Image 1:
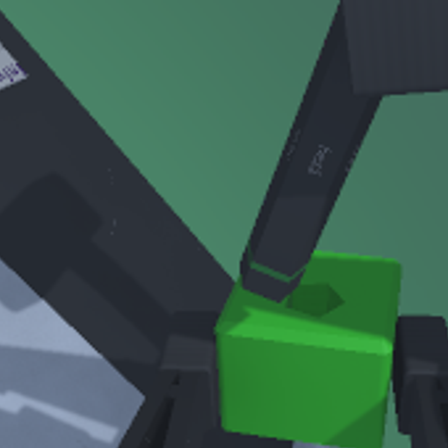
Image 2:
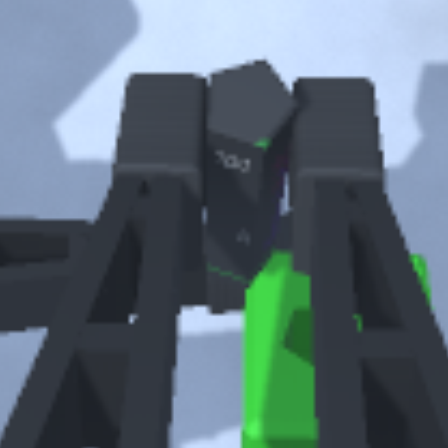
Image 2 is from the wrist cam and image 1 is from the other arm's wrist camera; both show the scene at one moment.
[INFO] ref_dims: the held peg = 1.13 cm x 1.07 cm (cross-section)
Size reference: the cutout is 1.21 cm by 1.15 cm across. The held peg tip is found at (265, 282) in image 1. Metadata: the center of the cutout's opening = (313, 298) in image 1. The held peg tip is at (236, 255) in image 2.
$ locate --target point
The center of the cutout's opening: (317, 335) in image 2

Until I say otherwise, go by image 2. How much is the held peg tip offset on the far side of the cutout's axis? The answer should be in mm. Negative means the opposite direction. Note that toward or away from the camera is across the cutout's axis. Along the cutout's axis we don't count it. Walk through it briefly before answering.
Image 2: leading end at (236, 255), cutout at (317, 335)
Image 1: leading end at (265, 282), cutout at (313, 298)
Let g be the gap along the axis, d the offset away from image 2's camera, and s the offset to the right in image 2
s ≈ -14.0 mm
In image 2 it looks 10.7 mm out along the axis: 0.52 g + 0.85 d + 0.05 s = 10.7
In image 1 it looks 2.7 mm out along the axis: 0.81 g + 0.12 d + 0.58 s = 2.7
Solving: g = 12.5 mm, d = 5.8 mm
Answer: +5.8
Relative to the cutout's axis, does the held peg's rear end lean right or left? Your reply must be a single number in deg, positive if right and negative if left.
+2
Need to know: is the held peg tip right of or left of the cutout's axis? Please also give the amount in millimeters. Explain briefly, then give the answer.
Leading end at (236, 255), cutout at (317, 335)
Gap along the axis ≈ 12.4 mm
Pushed straight in, it lands at (236, 298)
Its miss has a component of 83.3 px left
Scale that way ≈ 5.95 px/mm
Offset = 83.3 / 5.95 = 14.0 mm
Answer: Left, 14.0 mm
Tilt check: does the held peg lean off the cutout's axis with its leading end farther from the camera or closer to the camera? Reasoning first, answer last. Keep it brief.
If it were straight, the held peg would be seen about 35° from end-on
It's seen about 16° from end-on
Its rear end leans 35 - 16 = 19° closer to the camera, so its leading end points farther from the camera
Answer: Farther
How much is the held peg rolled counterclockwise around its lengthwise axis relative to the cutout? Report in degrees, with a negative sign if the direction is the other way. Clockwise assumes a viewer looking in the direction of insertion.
+18
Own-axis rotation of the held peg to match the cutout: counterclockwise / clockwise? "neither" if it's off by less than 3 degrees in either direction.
Clockwise
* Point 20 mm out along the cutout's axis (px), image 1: (315, 211)
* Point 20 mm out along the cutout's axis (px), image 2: (324, 264)
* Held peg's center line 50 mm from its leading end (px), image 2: (245, 146)
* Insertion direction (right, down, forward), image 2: [-0.01, 0.77, 0.63]
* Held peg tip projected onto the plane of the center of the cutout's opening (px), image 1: (266, 337)
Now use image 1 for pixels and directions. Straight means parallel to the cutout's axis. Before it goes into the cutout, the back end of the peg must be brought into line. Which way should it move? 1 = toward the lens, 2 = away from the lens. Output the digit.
2
